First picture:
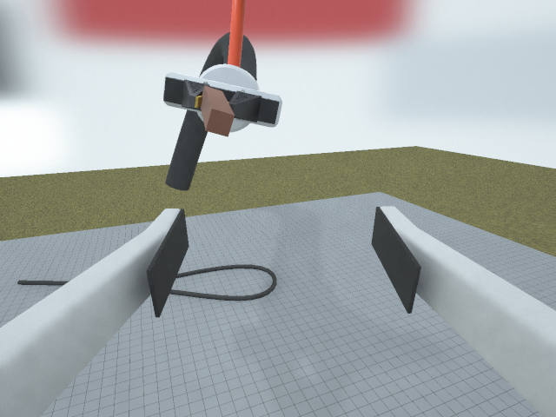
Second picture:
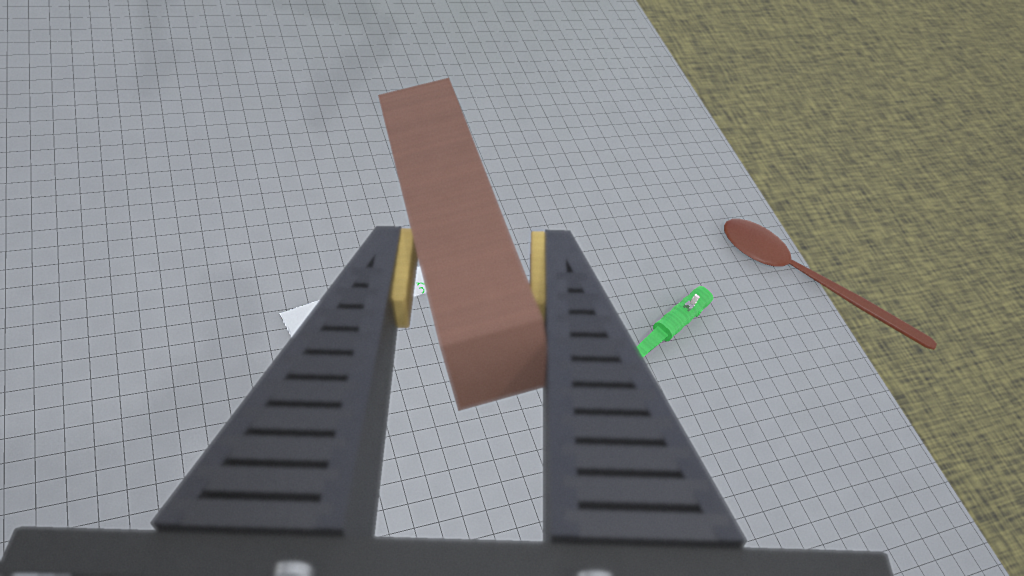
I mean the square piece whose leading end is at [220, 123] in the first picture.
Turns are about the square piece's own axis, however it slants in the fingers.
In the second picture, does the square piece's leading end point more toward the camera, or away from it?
away
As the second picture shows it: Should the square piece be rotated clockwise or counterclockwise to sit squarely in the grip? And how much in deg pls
clockwise, 8°
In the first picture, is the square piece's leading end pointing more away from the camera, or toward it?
toward
